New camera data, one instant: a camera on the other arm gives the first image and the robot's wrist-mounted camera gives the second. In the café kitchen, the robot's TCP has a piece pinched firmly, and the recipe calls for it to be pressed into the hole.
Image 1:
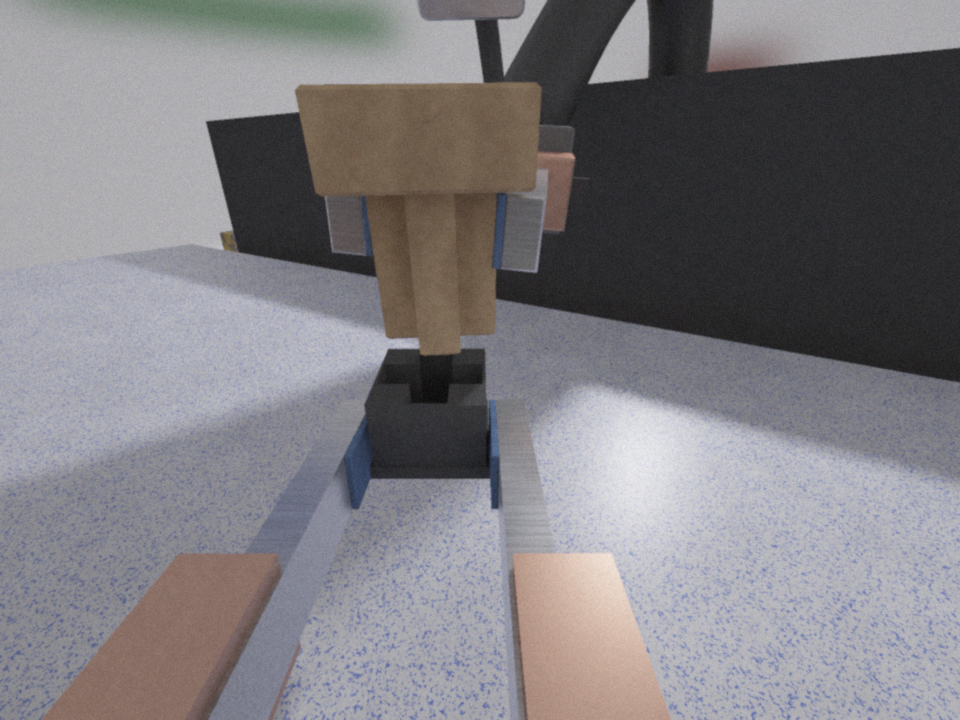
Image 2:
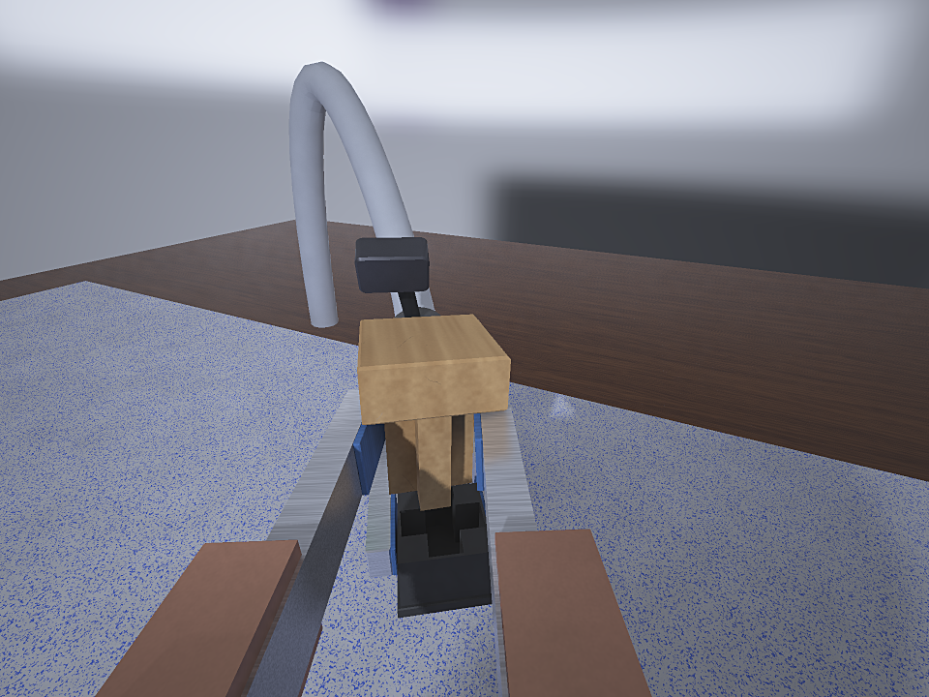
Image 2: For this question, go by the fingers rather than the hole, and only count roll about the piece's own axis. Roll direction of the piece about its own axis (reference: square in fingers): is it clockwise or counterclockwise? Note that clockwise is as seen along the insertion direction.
Counterclockwise

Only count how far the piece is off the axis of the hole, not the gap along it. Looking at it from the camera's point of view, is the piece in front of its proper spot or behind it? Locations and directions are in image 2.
behind

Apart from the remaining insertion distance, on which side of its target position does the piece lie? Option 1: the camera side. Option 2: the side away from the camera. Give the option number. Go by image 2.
2

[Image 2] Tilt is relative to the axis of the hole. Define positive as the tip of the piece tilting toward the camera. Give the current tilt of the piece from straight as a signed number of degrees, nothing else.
2

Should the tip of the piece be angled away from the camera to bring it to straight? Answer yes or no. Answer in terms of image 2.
yes

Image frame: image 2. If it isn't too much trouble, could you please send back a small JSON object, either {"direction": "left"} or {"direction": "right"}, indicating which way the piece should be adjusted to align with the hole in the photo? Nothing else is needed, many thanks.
{"direction": "right"}

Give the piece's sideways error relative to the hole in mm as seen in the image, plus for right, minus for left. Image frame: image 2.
-5.2 mm

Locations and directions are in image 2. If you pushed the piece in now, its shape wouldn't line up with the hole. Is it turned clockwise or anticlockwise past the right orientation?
It's turned anticlockwise past it.

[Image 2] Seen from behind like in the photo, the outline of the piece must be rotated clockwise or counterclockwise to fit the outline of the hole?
clockwise
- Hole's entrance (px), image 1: (431,373)
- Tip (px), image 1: (441,330)
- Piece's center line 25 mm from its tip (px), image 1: (436,259)
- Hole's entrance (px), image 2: (441,518)
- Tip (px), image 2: (429,481)
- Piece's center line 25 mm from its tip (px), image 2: (428,434)
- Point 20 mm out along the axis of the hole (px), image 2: (441,485)
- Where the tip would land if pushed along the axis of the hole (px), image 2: (430,513)
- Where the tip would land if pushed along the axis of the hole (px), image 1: (443,378)
